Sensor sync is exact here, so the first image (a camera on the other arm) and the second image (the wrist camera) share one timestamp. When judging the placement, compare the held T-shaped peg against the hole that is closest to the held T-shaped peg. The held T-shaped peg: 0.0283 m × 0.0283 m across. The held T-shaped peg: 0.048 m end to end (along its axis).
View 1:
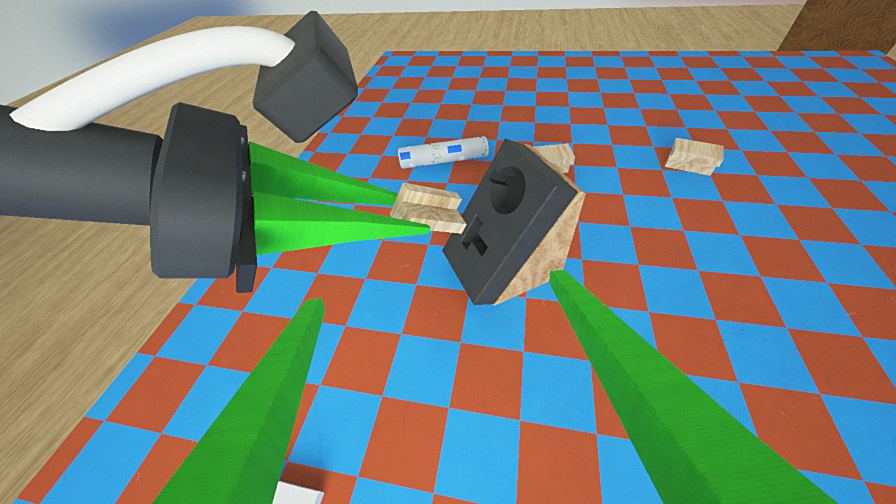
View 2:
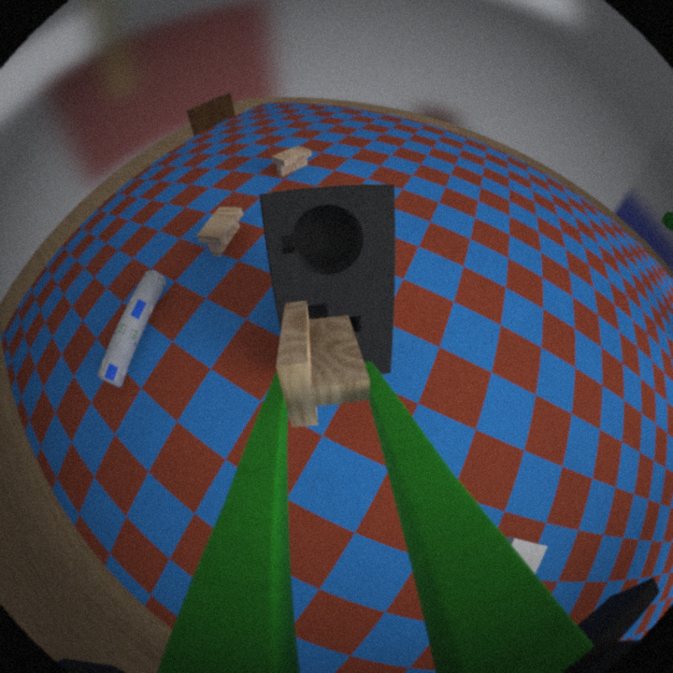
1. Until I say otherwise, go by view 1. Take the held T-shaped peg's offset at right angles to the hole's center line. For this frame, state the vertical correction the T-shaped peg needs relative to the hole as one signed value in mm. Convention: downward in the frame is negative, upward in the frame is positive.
-16.4 mm

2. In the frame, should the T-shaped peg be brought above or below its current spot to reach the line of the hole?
Below

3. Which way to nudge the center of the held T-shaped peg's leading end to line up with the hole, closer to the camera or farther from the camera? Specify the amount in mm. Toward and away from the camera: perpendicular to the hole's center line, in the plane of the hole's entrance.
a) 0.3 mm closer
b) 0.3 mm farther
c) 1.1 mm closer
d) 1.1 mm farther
d

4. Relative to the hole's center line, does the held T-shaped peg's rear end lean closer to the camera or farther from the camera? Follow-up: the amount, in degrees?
0 deg

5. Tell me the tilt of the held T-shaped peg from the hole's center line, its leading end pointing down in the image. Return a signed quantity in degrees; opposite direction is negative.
0
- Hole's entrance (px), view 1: (475, 240)
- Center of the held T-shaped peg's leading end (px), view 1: (456, 217)
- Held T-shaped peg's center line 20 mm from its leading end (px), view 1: (435, 214)
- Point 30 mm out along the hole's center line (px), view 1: (446, 237)
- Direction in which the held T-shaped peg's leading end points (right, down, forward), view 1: [0.80, 0.06, 0.60]
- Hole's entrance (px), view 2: (334, 327)
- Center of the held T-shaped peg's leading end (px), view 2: (319, 326)
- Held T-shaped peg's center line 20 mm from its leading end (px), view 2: (321, 349)
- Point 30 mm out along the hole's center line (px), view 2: (340, 356)
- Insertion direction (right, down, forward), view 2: [-0.11, -0.50, 0.86]
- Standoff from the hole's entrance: 23.6 mm
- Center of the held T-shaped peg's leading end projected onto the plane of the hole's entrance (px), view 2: (317, 306)
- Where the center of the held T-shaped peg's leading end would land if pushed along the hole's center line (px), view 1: (478, 220)
